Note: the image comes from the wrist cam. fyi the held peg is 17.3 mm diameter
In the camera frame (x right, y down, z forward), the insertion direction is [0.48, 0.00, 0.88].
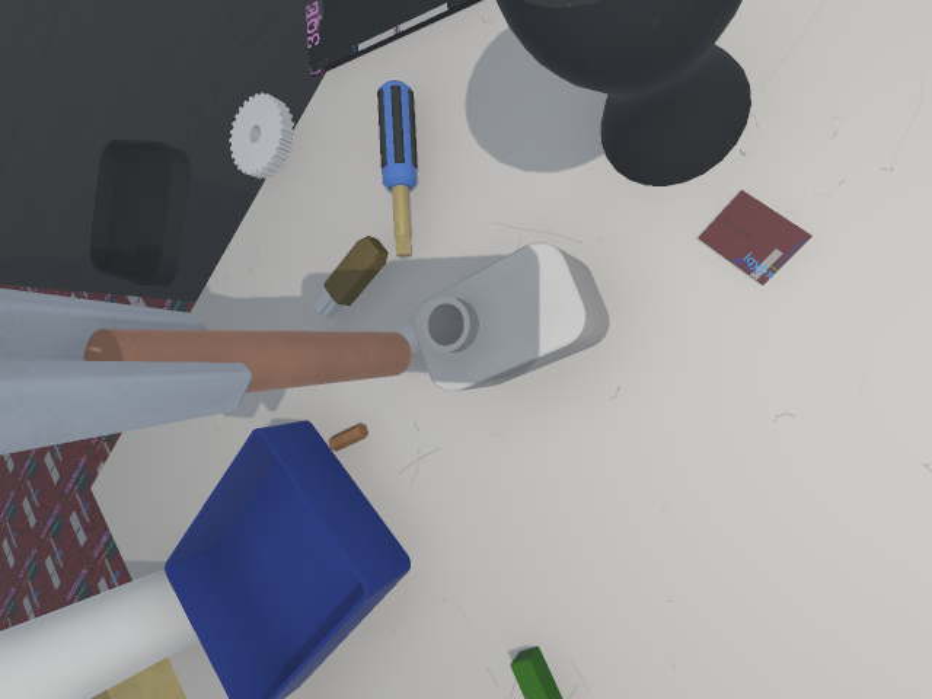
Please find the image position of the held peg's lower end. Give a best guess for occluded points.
x=393, y=353
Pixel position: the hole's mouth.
x=445, y=324
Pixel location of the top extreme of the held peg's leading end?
x=393, y=331
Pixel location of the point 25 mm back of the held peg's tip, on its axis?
x=348, y=356
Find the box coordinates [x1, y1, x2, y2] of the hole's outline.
[427, 303, 464, 345]
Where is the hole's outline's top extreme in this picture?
x=446, y=303
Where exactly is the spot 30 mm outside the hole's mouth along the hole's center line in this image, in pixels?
x=404, y=321
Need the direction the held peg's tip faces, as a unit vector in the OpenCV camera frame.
[0.49, -0.03, 0.87]
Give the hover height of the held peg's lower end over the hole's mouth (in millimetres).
25.3
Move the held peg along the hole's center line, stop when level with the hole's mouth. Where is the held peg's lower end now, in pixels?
x=428, y=353
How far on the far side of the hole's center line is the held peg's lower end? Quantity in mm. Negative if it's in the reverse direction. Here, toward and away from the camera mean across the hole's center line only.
+8.1
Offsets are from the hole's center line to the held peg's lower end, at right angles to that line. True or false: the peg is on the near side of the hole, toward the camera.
False
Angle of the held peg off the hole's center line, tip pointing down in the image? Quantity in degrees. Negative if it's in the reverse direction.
-1
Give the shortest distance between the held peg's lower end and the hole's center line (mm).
15.1
